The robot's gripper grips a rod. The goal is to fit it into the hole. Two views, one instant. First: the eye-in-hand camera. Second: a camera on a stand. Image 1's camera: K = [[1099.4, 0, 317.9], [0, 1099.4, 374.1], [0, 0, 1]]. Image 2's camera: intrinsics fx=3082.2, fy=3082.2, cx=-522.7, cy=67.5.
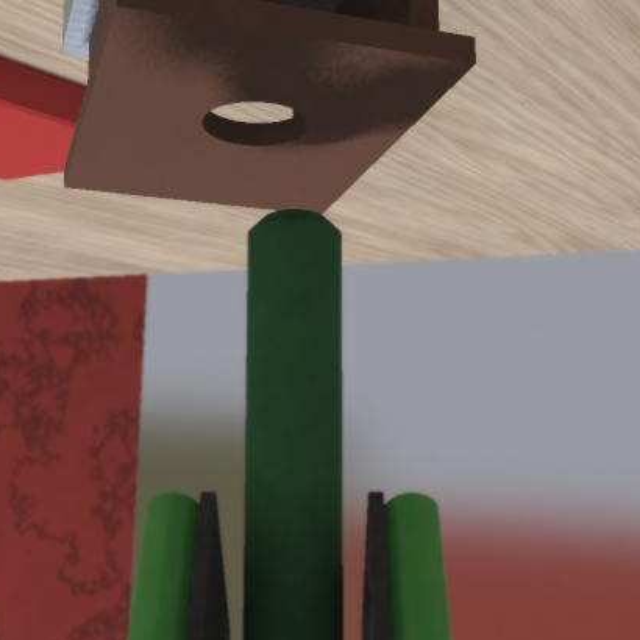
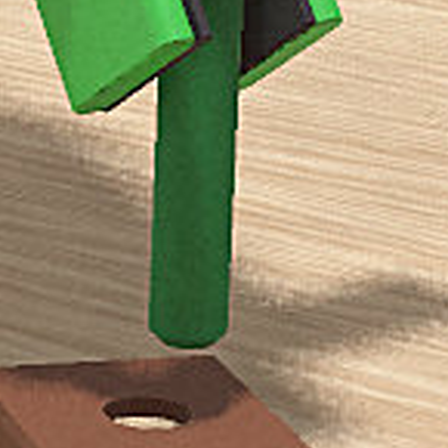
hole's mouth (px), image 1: (255, 125)
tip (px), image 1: (294, 219)
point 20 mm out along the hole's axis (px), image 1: (253, 311)
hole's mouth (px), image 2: (147, 412)
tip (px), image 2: (187, 341)
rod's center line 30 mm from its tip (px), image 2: (197, 111)
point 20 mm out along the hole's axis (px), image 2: (153, 262)
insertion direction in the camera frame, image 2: [0.02, 0.97, 0.24]
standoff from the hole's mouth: 10 mm
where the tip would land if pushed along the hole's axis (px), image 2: (184, 412)
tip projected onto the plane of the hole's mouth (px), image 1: (295, 133)

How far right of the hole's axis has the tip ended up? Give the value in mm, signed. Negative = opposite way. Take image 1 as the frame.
+4

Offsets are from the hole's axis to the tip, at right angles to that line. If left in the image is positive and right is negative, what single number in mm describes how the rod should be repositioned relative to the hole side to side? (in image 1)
+4 mm

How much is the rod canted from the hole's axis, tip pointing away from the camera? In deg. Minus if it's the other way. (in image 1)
0

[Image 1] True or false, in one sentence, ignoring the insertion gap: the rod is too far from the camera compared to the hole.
True, it is too far from the camera.

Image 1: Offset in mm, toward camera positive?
-2 mm
